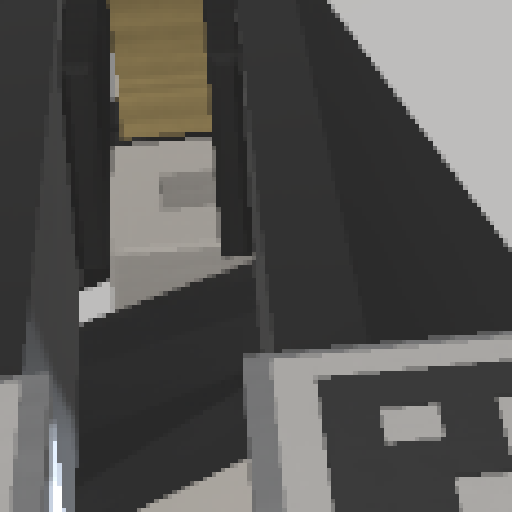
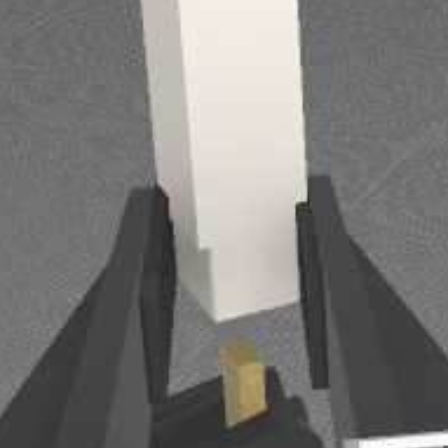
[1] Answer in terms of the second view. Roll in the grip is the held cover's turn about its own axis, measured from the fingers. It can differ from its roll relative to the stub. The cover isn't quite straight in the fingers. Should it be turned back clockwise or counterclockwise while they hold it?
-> It should be turned back clockwise, 21 degrees.
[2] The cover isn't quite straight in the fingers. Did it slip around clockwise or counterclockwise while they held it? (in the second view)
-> It slipped around counterclockwise, 21 degrees.
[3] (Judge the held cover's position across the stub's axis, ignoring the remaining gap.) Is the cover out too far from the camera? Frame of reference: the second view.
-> Yes
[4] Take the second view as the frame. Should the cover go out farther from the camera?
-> No
